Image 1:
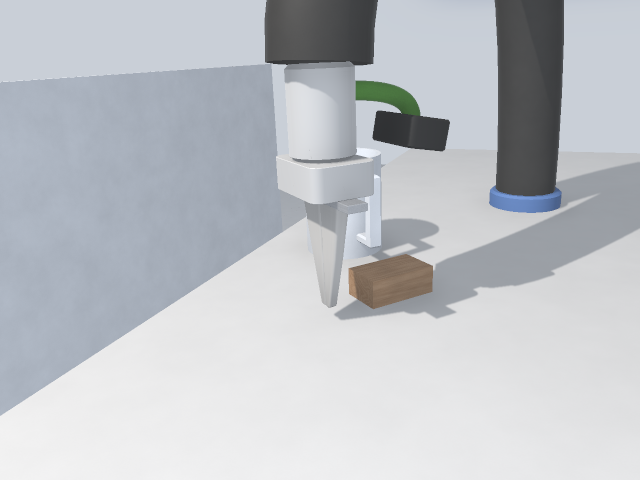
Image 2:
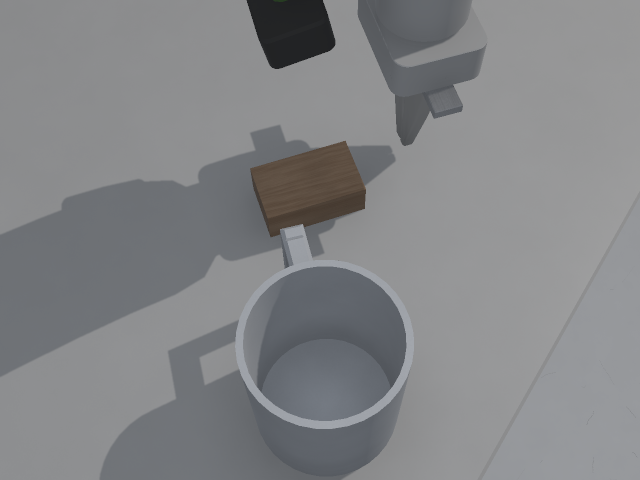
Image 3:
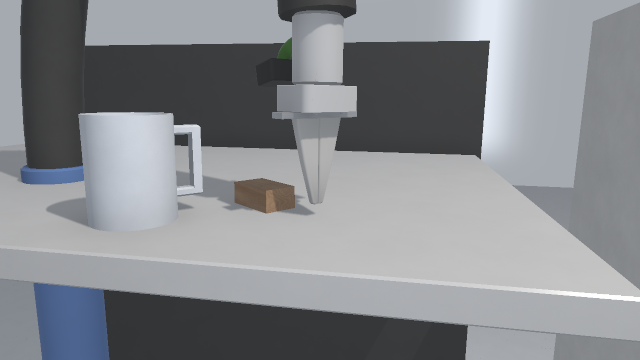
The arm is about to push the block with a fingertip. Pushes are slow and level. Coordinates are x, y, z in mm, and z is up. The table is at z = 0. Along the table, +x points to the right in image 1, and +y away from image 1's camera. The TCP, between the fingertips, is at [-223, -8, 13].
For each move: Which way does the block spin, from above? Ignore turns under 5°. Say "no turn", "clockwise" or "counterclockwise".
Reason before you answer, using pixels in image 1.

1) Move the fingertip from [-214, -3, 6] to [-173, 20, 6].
Center of mass: [390, 280]
Path: [340, 309] to [388, 295]
Looking along the push, its line passes 15 mm right of the center of mass.
Pushing on the right turns it counterclockwise.
Answer: counterclockwise
